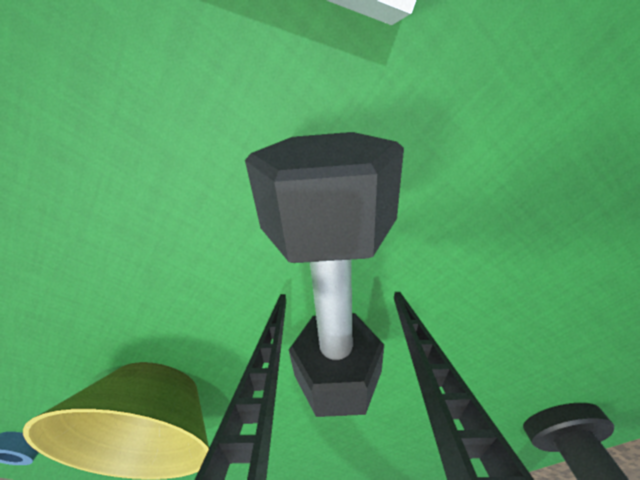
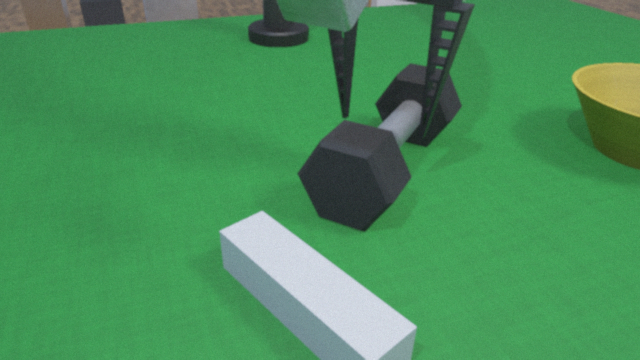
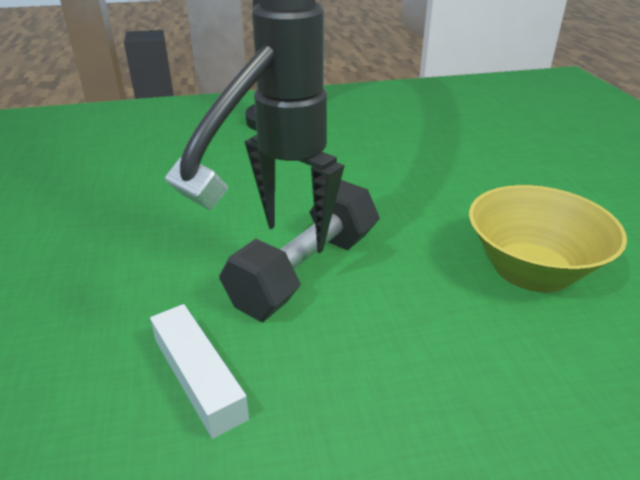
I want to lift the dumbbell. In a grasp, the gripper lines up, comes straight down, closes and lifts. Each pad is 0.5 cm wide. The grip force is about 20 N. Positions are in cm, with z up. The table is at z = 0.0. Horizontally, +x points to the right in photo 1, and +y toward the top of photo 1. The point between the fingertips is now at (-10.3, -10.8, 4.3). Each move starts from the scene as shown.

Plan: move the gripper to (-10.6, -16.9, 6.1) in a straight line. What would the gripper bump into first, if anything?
Nothing

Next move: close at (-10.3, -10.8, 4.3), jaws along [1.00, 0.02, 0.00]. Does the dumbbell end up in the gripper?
No.

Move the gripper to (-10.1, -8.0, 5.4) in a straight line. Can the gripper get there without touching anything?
Yes.
